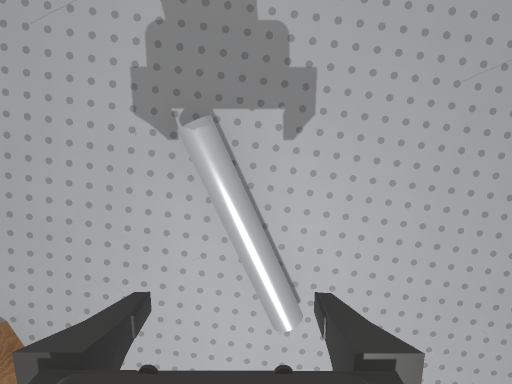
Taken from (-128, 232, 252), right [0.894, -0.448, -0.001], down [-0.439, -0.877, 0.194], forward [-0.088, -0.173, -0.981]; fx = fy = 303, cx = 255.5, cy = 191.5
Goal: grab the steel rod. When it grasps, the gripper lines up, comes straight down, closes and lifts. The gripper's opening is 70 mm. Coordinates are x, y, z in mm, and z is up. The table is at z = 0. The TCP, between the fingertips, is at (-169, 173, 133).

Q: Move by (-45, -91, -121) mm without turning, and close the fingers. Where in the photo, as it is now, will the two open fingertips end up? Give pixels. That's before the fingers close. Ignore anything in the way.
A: (205, 330) and (284, 330)

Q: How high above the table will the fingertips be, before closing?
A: 12 mm

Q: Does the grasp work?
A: No
